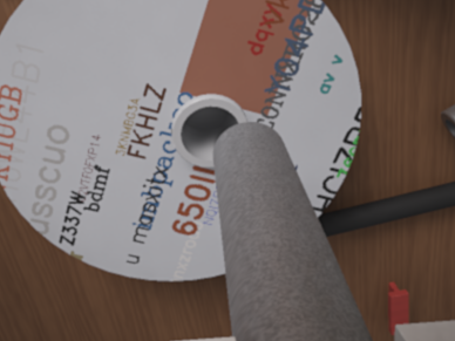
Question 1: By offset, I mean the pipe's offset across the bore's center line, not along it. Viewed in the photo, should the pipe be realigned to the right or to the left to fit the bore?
Left

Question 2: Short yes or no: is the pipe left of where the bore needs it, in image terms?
No

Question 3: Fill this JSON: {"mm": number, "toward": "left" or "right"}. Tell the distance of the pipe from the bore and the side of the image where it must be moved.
{"mm": 9, "toward": "left"}

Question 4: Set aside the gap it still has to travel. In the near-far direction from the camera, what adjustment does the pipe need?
Move it farther from the camera.

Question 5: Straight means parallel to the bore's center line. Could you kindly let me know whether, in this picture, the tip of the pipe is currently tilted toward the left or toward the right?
The tip is tilted toward the right.
